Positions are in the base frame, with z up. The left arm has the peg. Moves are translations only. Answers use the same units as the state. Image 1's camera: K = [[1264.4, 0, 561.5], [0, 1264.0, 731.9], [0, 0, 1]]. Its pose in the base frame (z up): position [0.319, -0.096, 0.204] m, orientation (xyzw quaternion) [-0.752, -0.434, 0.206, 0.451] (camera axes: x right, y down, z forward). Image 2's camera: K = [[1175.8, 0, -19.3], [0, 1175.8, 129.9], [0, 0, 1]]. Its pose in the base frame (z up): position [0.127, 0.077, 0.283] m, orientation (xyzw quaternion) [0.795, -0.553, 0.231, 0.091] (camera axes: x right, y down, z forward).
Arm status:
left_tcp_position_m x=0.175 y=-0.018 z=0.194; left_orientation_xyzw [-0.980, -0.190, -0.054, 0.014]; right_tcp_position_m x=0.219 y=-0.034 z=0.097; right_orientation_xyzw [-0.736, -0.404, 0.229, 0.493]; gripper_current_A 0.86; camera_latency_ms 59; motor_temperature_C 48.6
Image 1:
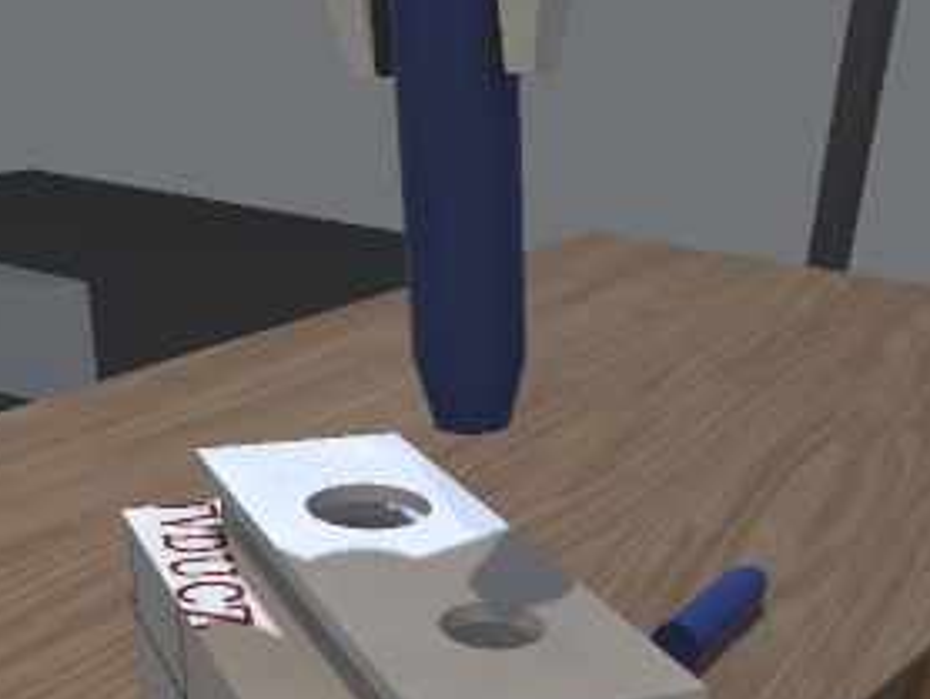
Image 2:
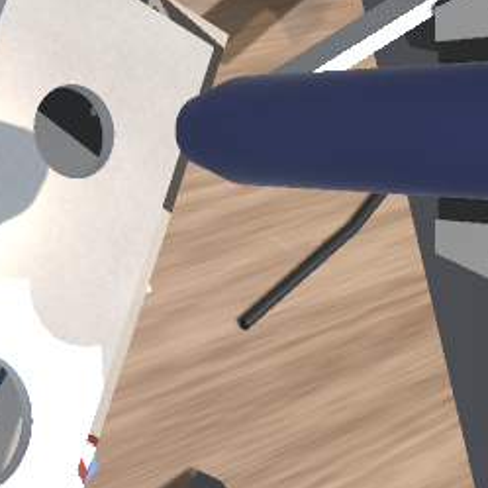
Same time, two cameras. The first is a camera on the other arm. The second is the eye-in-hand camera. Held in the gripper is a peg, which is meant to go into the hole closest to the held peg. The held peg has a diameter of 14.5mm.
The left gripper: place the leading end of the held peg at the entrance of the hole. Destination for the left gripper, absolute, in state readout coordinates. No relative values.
x=0.177 y=-0.014 z=0.165
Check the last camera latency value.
59 ms
